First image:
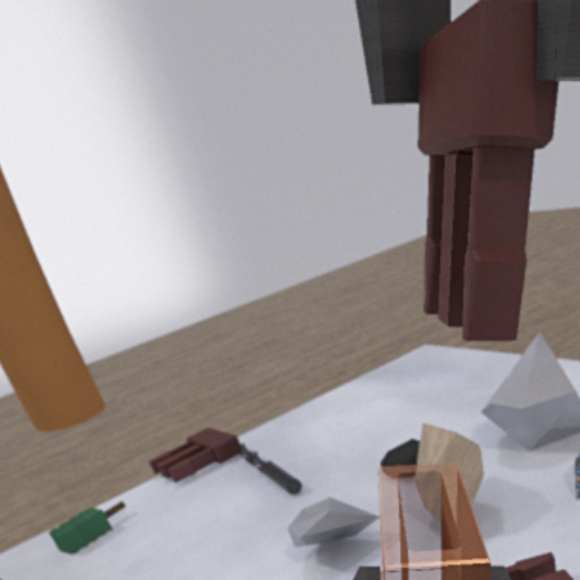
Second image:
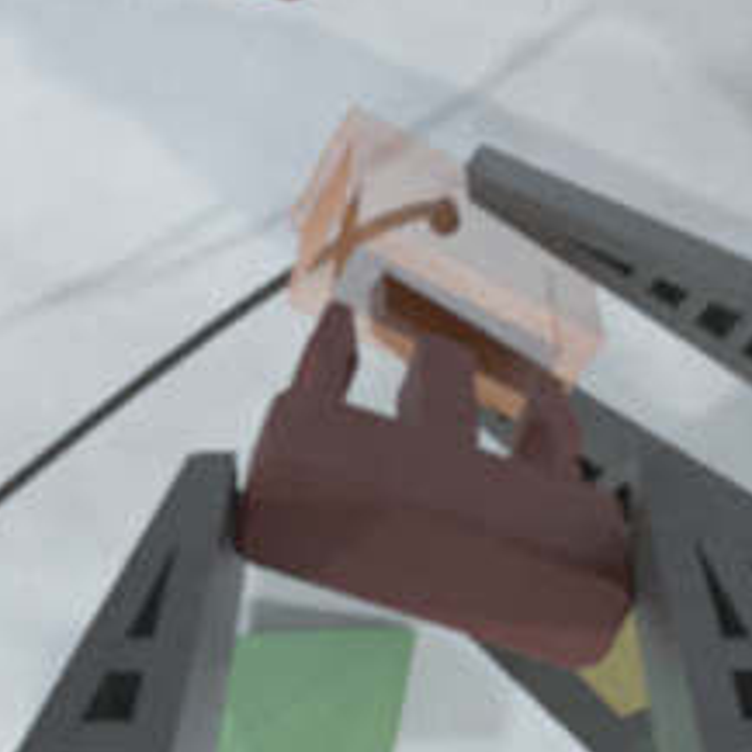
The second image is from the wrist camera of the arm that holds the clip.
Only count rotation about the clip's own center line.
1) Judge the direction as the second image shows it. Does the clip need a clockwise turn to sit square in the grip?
No

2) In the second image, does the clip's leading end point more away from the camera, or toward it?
Away

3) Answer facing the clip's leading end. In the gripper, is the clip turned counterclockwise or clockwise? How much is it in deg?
21° counterclockwise

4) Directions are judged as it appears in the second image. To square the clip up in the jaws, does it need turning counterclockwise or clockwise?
Counterclockwise

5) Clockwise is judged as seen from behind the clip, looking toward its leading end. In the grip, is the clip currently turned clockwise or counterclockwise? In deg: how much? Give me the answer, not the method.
21° clockwise
